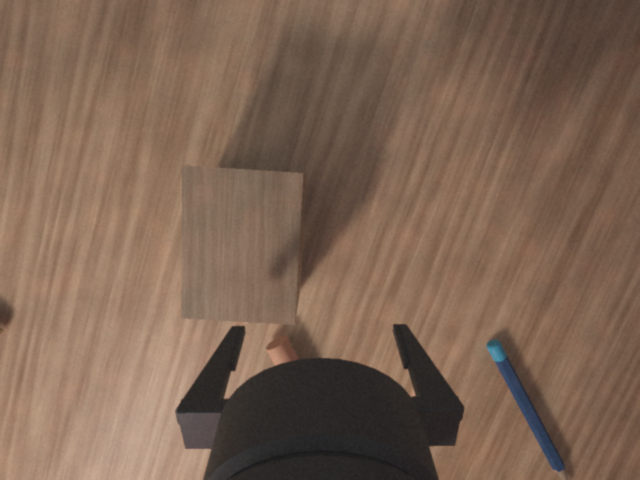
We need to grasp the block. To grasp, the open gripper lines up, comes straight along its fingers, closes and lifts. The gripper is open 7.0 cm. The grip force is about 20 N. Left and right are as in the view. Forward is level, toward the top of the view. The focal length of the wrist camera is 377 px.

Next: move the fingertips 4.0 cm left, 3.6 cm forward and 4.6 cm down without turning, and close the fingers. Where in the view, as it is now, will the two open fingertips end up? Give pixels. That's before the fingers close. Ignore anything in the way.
(188, 238) and (309, 237)

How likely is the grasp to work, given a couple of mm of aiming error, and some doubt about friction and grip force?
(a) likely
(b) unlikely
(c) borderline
a
